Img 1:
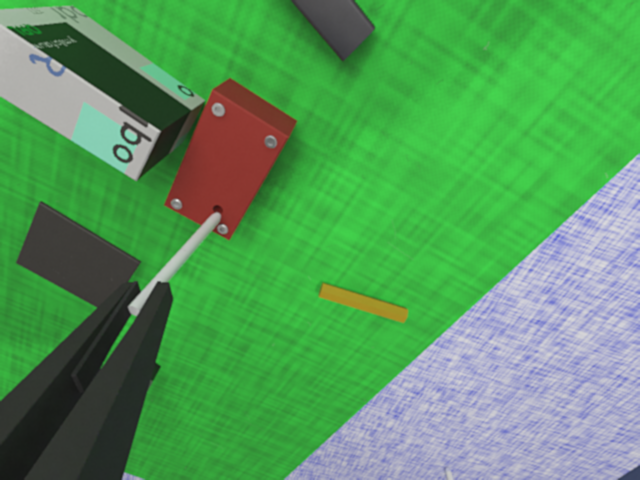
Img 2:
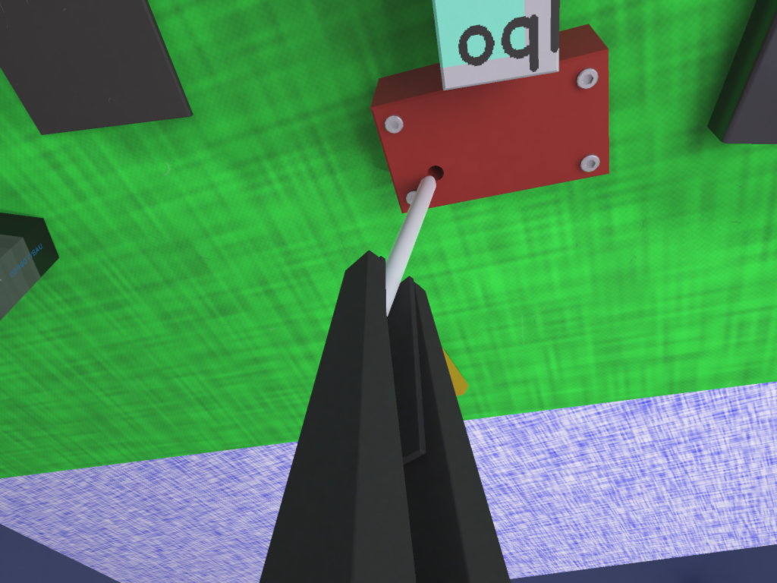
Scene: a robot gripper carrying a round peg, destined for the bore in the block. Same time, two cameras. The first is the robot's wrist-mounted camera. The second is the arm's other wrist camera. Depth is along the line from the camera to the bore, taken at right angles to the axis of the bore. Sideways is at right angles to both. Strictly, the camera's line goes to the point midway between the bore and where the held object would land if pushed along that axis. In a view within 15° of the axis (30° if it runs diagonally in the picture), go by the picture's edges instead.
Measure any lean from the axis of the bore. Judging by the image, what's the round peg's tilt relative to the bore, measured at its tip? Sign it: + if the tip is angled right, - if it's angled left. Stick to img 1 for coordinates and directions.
5°
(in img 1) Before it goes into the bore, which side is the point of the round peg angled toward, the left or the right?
It's angled toward the right.
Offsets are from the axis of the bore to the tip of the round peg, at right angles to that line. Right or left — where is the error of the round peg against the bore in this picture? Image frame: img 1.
Right
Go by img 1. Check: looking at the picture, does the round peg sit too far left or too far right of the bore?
Too far right
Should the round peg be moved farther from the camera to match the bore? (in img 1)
No
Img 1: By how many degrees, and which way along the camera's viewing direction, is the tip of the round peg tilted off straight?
8° toward the camera
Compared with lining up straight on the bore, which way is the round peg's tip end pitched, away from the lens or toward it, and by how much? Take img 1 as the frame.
Toward the lens, 8°
